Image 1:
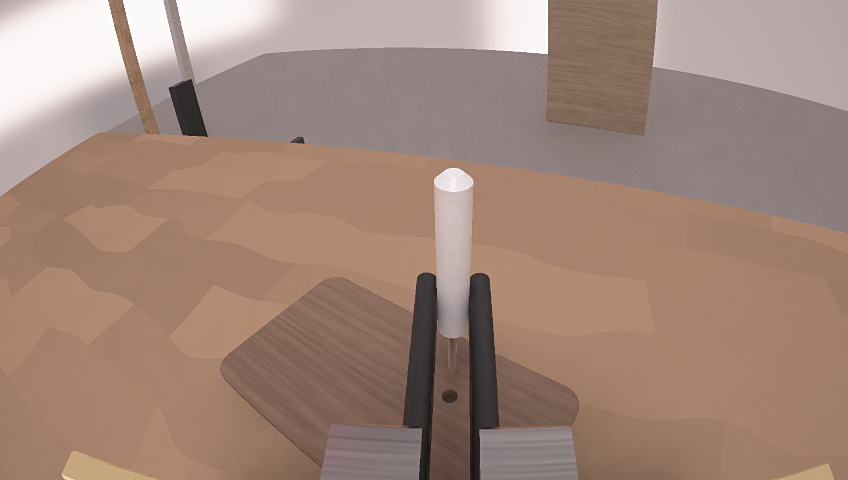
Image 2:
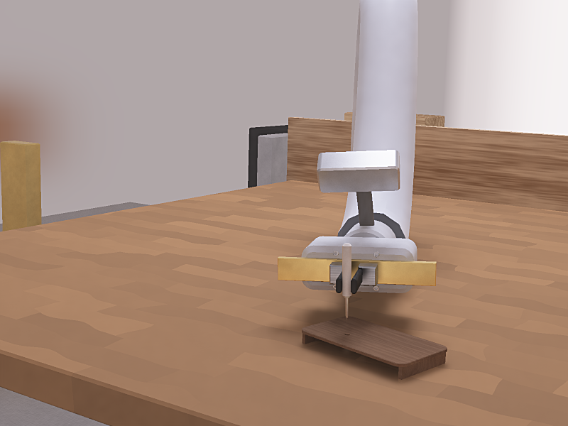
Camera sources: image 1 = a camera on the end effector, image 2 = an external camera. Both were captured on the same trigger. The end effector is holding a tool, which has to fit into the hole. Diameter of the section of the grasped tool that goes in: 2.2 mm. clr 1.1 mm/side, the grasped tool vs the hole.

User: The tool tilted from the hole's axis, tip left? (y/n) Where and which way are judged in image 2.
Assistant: no
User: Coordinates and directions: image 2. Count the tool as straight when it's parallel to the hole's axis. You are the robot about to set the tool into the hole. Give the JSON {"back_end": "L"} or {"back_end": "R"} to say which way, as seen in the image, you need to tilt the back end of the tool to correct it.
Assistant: {"back_end": "R"}
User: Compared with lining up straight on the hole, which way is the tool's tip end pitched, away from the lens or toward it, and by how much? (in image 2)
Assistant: Toward the lens, 2°
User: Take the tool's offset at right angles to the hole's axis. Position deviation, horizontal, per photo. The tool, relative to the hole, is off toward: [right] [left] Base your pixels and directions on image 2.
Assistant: Left
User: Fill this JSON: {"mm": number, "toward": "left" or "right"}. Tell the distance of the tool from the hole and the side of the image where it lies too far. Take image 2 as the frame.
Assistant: {"mm": 1, "toward": "left"}
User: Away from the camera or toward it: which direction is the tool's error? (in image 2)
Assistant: Away from the camera.
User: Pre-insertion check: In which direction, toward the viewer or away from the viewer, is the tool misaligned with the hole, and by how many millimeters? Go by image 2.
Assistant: Away from the viewer, 1 mm
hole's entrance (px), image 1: (449, 395)
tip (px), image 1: (452, 373)
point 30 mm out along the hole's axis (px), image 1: (444, 325)
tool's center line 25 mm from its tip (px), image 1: (452, 309)
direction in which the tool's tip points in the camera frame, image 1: [0.04, 0.79, 0.61]
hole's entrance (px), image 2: (347, 334)
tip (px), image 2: (346, 319)
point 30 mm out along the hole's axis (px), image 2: (349, 296)
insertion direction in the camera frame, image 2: [-0.03, 0.98, 0.17]
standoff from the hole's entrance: 12 mm
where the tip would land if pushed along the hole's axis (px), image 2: (346, 333)
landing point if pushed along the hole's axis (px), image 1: (453, 398)
